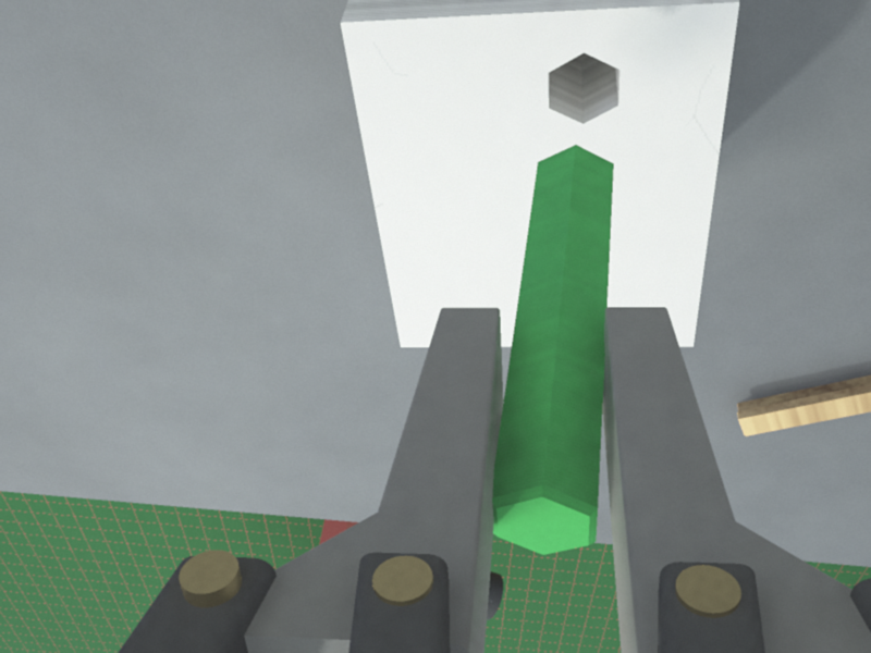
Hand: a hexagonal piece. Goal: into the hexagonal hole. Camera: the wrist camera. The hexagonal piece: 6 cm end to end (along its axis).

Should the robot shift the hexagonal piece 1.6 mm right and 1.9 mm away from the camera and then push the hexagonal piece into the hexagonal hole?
Not yet. That move goes the wrong way. Tilt the hexagonal piece's back end 4° right, pivoting on its tip. Shift the hexagonal piece 1.6 mm right and 1.9 mm towards the camera. Then push it straight in.
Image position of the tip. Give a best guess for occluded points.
[575, 177]
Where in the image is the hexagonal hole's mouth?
[583, 89]
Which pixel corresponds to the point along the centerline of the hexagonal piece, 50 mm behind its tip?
[550, 449]
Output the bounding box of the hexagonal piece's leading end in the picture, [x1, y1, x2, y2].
[543, 148, 608, 204]
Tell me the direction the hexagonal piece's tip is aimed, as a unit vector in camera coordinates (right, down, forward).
[0.16, -0.71, 0.69]
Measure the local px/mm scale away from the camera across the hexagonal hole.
5.5
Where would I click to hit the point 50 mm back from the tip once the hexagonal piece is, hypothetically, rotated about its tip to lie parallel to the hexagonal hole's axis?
[580, 449]
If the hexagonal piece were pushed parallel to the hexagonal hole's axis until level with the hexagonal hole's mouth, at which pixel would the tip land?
[574, 100]
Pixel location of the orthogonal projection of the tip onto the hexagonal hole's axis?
[586, 166]
